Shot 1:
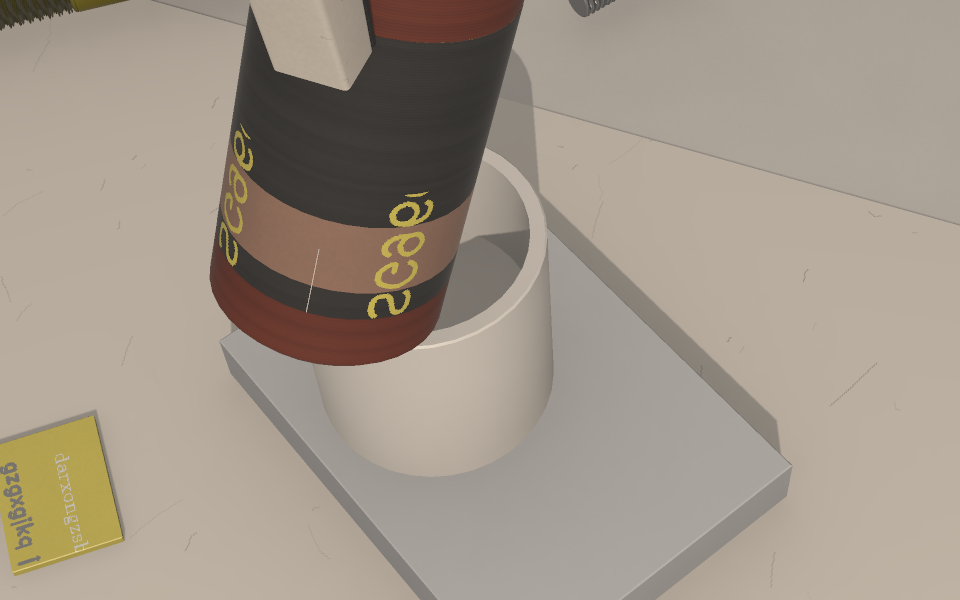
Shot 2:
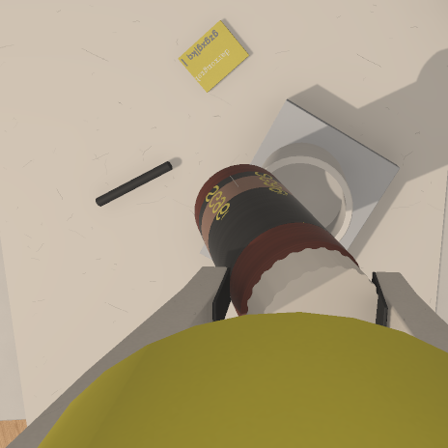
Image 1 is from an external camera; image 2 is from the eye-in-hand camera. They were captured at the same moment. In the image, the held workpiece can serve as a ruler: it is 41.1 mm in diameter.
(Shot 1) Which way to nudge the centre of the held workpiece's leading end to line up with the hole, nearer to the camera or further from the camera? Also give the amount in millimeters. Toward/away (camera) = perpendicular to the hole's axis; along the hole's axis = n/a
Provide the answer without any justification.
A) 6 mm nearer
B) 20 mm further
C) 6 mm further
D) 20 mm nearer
B
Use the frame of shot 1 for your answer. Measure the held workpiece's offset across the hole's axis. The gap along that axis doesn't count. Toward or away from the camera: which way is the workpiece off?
Toward the camera
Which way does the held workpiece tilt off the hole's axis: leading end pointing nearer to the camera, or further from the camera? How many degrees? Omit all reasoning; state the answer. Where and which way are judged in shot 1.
14 degrees nearer
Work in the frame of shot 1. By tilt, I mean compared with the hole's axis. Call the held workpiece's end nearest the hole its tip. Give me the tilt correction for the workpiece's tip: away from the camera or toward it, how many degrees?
Away from the camera, 14°
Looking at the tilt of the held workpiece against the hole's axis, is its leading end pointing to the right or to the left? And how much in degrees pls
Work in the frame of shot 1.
19 degrees left
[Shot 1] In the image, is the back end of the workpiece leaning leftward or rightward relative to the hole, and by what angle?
Rightward, 19°
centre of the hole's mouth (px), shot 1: (415, 235)
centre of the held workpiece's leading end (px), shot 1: (325, 293)
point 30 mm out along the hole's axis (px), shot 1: (399, 137)
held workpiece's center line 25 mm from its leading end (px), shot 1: (348, 181)
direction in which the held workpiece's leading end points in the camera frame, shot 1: [-0.21, 0.75, 0.63]
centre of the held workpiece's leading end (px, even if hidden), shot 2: (240, 207)
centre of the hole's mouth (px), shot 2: (300, 208)
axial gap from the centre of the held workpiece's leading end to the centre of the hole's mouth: 16 mm
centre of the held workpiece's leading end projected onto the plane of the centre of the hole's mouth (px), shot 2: (244, 199)
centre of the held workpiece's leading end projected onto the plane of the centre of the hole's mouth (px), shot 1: (336, 340)
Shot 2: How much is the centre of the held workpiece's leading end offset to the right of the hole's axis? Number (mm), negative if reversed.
-26
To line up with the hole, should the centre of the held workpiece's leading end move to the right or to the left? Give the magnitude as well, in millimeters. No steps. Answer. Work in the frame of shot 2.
26 mm right
